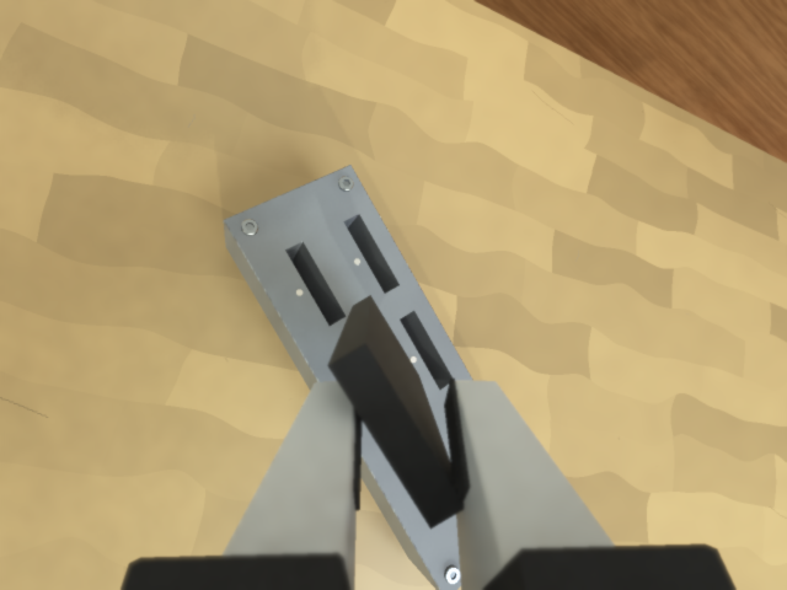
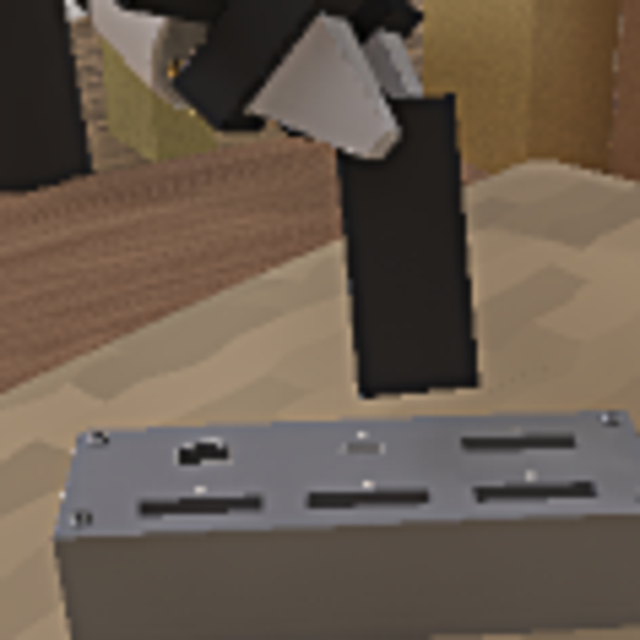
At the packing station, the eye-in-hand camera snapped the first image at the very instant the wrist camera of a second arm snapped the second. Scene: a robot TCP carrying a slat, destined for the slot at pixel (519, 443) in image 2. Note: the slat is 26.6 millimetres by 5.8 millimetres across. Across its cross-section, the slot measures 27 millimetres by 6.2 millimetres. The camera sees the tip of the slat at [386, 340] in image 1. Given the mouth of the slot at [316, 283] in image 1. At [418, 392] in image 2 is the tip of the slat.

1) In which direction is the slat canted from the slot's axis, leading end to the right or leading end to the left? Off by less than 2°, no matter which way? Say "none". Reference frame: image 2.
right
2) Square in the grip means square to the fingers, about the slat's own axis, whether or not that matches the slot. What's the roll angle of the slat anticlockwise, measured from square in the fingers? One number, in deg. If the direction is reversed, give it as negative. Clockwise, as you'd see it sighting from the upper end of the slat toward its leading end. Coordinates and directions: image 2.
31.1
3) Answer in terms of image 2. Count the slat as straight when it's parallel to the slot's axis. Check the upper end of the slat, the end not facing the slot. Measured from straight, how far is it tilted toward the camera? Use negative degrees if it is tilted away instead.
-21.3°
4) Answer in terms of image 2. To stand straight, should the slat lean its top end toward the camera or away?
toward
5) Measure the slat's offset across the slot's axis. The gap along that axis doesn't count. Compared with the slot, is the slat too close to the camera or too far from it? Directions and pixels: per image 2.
Too close
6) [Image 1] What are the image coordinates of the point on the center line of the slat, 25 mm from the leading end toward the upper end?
[389, 363]
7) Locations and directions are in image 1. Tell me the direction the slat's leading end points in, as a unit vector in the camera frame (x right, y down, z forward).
[-0.04, -0.10, 0.99]
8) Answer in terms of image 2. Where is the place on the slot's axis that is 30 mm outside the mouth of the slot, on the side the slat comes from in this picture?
[526, 325]
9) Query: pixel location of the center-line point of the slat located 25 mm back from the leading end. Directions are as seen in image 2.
[408, 278]
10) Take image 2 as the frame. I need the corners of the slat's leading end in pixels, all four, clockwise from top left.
[358, 397], [475, 384], [479, 387], [359, 399]
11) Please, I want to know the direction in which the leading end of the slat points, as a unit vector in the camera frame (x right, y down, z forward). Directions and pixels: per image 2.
[0.09, 0.98, 0.20]
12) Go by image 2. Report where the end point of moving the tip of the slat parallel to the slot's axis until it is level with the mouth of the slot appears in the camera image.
[417, 458]
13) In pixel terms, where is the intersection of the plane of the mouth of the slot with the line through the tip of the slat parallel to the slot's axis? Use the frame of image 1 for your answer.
[369, 343]
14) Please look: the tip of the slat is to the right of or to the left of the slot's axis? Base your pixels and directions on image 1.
right
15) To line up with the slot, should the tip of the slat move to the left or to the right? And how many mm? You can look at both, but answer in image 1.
17.3 mm left
